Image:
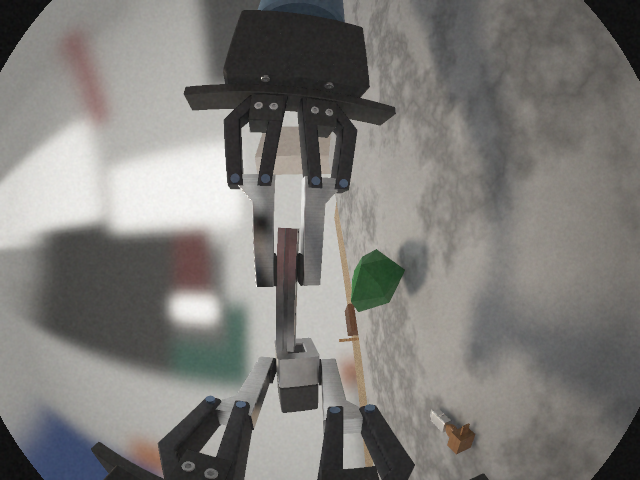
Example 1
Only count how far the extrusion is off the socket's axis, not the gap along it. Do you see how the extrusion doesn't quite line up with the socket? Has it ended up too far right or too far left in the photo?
It's ended up too far left.
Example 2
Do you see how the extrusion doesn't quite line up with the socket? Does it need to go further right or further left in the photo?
It needs to go further right.
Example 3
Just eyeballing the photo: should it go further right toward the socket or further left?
It should go further right.
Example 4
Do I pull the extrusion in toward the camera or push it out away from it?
Push it out away from the camera, 2.6 mm.
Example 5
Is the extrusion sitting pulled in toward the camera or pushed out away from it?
Pulled in toward the camera, 2.6 mm.
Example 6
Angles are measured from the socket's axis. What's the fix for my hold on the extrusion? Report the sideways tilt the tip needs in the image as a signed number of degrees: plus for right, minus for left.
2°
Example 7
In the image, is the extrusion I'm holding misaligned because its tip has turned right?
No
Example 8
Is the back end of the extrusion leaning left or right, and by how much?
Right, 2°
